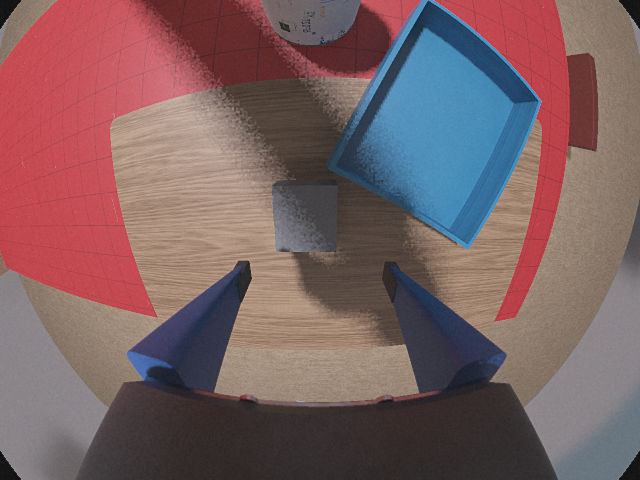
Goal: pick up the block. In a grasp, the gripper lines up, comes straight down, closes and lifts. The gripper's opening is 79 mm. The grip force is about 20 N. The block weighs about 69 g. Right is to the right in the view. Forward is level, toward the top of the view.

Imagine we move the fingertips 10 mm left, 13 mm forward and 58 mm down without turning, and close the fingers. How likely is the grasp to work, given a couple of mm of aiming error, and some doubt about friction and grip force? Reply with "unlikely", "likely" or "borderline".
borderline
